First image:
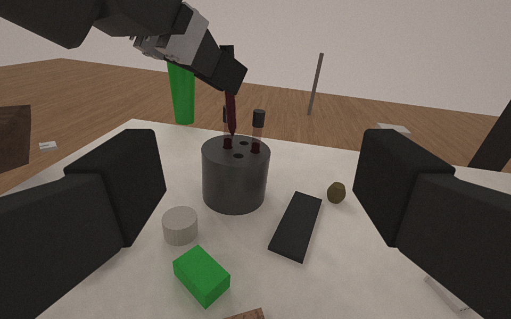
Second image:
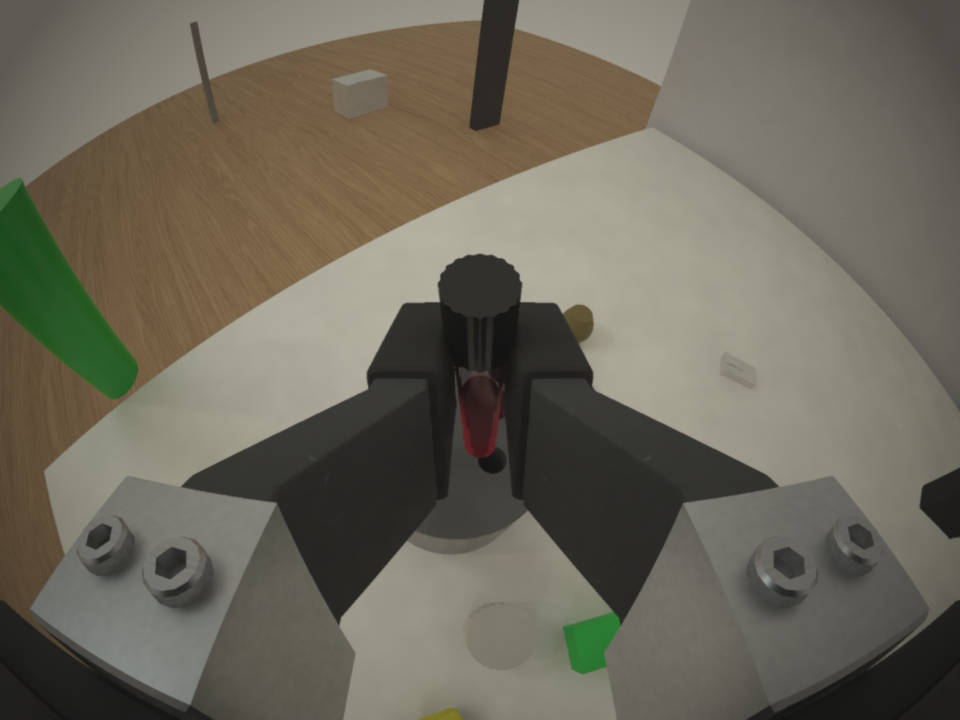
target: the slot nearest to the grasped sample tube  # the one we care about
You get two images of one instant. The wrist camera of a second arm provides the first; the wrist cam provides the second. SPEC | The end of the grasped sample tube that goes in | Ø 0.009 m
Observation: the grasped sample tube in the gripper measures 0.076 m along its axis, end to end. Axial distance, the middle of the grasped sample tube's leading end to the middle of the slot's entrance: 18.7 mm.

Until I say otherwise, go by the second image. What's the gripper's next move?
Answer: Swing the grasped sample tube's top 5° to the right and 5° away from the viewer, pivoting on its tip. Move the grasped sample tube 4.7 mm to the right and 5.5 mm away from the viewer. Then push it straight in.
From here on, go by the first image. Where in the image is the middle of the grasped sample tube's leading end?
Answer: (232, 136)
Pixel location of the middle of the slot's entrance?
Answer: (238, 155)
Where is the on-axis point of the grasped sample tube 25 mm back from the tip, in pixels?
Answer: (230, 109)
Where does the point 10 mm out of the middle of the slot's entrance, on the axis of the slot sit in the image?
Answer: (239, 146)
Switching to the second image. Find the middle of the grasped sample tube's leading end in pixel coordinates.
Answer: (480, 450)
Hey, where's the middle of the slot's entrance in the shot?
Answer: (492, 459)
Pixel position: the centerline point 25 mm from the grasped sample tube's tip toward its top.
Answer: (480, 421)
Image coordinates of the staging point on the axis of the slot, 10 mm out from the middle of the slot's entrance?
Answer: (496, 450)
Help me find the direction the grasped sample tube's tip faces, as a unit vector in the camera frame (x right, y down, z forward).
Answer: [0.00, 0.49, 0.87]
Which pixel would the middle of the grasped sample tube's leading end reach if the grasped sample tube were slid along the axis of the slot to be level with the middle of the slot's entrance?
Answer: (474, 469)
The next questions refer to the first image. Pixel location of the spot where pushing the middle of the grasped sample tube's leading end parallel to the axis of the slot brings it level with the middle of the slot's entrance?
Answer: (231, 153)
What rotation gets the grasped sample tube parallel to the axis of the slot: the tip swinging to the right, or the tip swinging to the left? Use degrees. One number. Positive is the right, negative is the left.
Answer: -6
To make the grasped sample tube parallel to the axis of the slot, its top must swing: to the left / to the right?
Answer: Right
